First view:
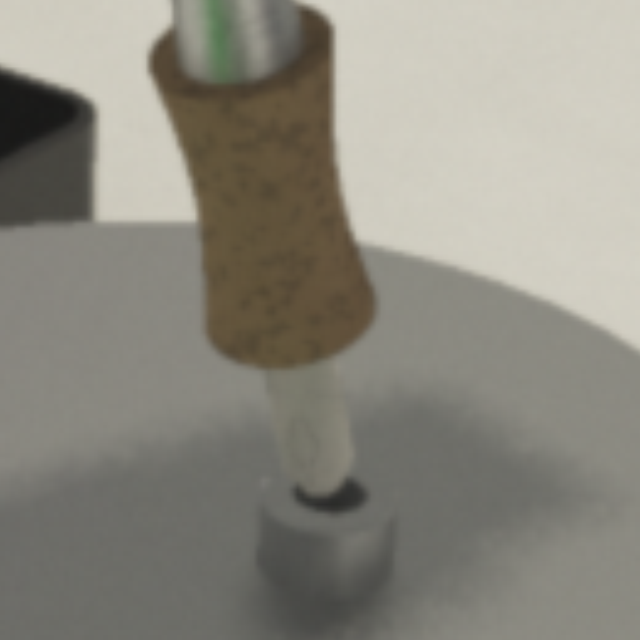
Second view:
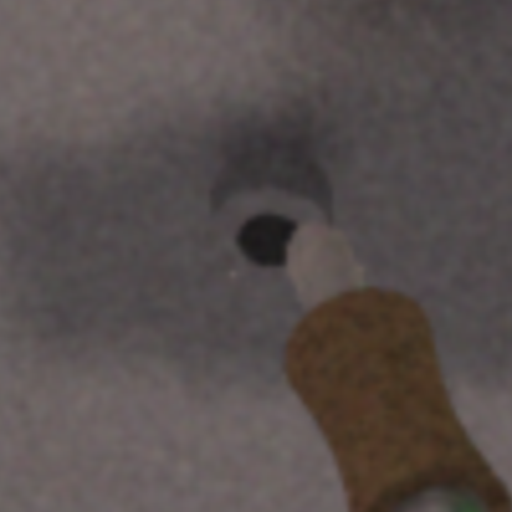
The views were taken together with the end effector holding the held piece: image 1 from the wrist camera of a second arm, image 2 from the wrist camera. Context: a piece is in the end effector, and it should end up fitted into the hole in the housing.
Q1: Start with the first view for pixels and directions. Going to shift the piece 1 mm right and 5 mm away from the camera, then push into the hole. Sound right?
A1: Not yet. Tilt the piece's back end 11 degrees right and 9 degrees away from the camera, pivoting on its tip. Then make that move, and guide it straight in.
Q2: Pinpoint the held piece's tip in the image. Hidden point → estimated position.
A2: (321, 481)
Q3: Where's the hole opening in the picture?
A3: (330, 492)
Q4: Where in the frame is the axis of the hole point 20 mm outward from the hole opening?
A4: (347, 263)
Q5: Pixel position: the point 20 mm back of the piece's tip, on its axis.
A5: (281, 267)
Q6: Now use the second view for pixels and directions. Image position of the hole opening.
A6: (270, 241)
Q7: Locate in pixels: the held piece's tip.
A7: (310, 237)
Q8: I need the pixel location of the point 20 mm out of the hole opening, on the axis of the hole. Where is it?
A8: (265, 388)
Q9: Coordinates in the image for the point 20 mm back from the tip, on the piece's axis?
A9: (371, 381)
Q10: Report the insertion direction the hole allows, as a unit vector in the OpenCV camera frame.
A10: [-0.06, -0.68, 0.74]
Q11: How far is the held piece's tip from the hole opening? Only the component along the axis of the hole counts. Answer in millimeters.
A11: 4 mm
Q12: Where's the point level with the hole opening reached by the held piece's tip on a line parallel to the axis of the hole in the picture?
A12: (310, 209)
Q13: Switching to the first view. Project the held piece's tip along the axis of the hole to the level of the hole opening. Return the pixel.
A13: (318, 525)
